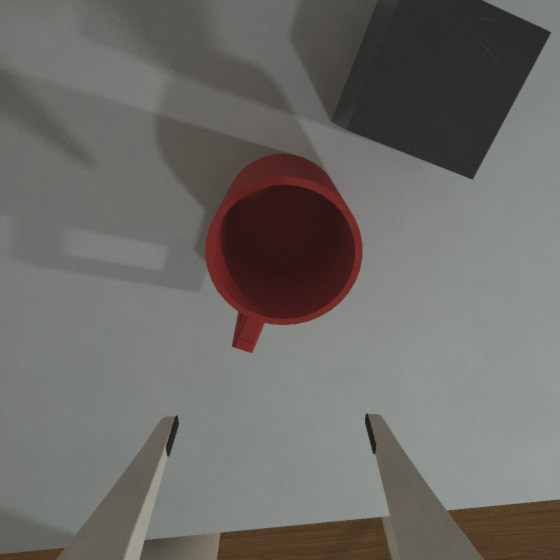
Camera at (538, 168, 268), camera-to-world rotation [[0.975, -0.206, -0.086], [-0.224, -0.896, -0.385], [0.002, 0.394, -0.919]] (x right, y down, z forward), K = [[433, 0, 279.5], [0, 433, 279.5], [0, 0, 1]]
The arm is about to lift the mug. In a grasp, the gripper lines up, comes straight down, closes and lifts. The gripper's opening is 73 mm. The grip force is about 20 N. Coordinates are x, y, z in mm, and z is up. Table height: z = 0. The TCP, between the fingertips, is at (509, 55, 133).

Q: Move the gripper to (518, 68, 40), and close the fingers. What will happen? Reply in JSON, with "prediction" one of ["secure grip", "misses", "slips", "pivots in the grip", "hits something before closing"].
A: {"prediction": "secure grip"}

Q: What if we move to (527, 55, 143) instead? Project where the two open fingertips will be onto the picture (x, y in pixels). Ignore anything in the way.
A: (219, 429) and (418, 427)

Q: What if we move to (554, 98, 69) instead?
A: (268, 240) and (420, 238)
